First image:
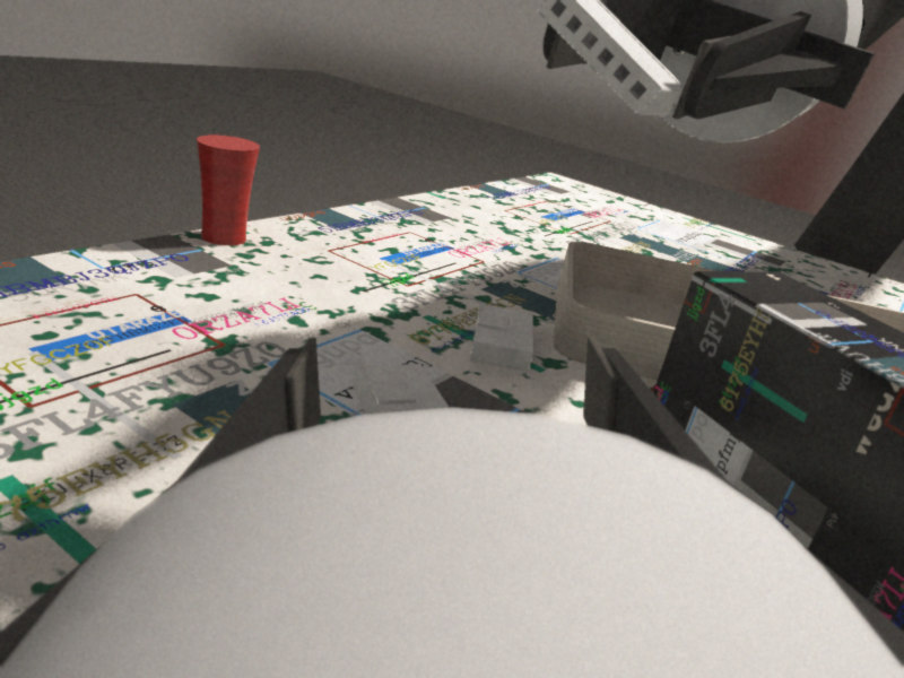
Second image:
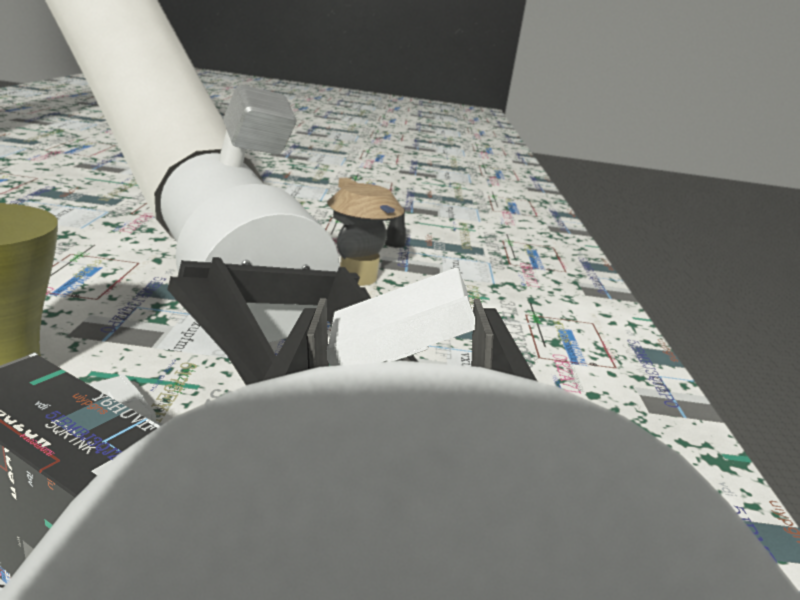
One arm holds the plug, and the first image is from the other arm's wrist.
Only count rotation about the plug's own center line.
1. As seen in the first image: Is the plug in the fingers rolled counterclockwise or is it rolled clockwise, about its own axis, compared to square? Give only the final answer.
clockwise
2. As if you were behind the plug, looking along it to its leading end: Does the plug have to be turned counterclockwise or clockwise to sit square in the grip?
clockwise
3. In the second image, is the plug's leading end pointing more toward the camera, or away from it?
away
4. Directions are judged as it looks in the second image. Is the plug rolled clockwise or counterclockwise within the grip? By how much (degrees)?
counterclockwise, 22°
